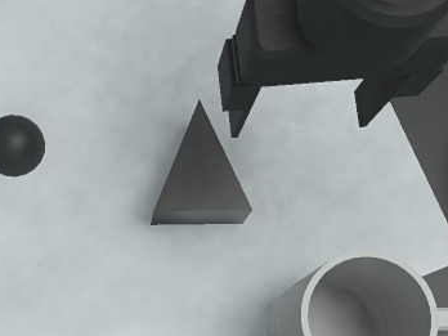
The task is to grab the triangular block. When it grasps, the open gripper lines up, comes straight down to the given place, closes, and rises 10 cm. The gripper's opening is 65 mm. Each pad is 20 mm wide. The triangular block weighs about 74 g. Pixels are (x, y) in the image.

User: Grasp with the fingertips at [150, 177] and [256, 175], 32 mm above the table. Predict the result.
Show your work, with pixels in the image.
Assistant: Way in: clear.
The fingers overlap it by 7 mm from their tips.
Width at the pads: 47 mm
Once gripped, the pads press on it about 25° from head-on.
Weight: about 74 g
Center of mass: [198, 181], 1 mm horizontally from the middle of where it's gripped
The pads can hold that.
Answer: It's held firmly, and lifts cleanly.
